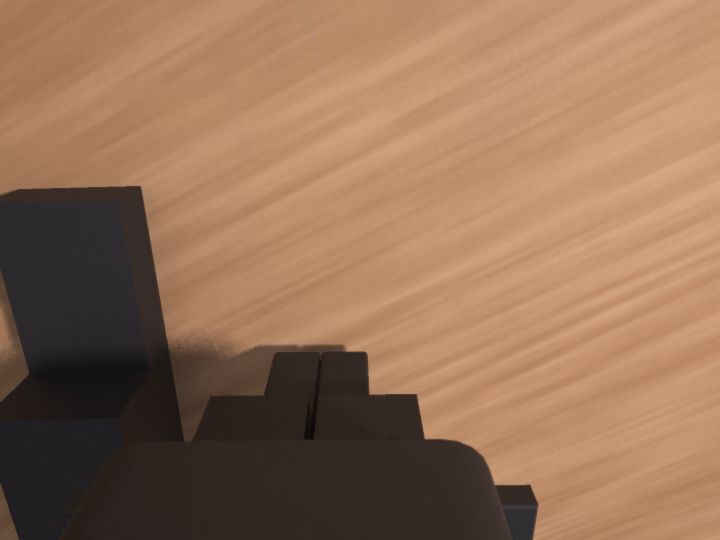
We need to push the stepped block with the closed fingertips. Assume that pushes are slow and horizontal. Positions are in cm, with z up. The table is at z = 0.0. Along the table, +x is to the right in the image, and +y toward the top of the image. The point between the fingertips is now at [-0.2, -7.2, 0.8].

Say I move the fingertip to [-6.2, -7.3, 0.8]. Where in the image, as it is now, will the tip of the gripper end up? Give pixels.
[113, 370]

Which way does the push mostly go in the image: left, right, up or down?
left

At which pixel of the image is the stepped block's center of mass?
[93, 382]

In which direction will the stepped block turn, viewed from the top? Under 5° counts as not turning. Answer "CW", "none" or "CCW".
none
